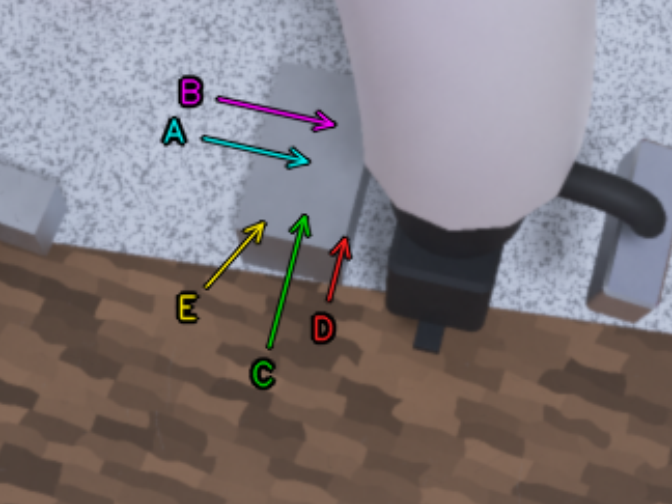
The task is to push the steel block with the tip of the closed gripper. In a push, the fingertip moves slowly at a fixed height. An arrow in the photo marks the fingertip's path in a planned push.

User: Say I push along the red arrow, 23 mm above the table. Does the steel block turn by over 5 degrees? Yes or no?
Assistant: Yes
